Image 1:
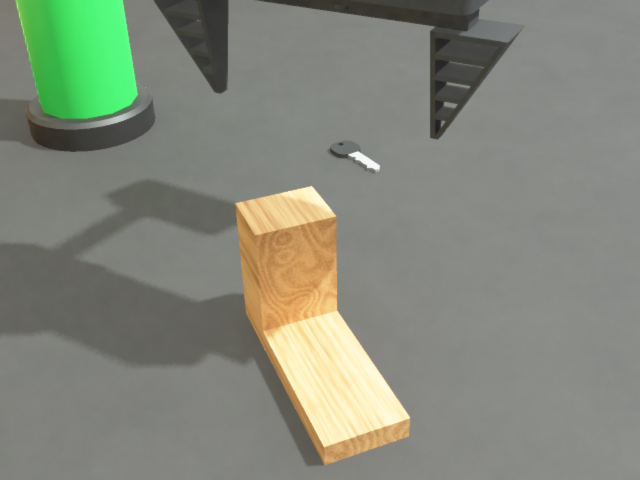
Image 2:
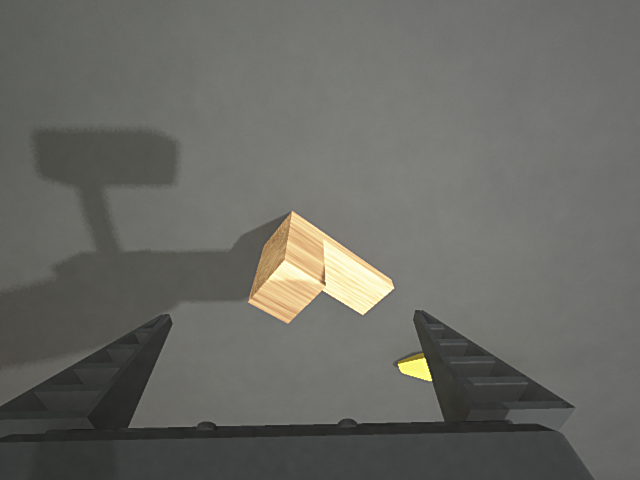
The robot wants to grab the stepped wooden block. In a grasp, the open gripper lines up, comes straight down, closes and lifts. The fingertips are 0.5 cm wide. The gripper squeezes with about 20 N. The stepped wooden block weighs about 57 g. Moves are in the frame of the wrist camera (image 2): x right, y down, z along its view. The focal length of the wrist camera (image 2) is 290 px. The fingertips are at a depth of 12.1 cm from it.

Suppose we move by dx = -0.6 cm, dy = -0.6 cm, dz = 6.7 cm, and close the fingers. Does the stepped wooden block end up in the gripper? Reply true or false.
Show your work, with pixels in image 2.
Open fingertips: [215, 282] and [371, 279]
Their height above the table: 4.1 cm
Way in: clear.
The fingers overlap it by 2.2 cm from their tips.
Width at the pads: 3.9 cm
Once gripped, the pads press on it about 10° from head-on.
Weight: about 57 g
Center of mass: [308, 267], 1.6 cm horizontally from the middle of where it's gripped
The pads can hold that.
Answer: true

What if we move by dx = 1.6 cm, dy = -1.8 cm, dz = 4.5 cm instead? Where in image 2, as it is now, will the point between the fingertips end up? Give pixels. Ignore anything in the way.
[327, 264]

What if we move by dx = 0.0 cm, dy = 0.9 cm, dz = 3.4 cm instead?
[299, 316]

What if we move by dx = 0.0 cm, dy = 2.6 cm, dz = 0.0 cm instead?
[293, 378]

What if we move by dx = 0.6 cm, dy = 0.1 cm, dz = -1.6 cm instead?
[305, 332]

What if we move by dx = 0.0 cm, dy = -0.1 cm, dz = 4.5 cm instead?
[300, 294]

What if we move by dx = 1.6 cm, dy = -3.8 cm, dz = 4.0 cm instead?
[328, 228]

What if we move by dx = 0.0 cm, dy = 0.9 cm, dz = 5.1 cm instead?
[301, 308]

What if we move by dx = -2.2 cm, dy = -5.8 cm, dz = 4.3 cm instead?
[261, 193]
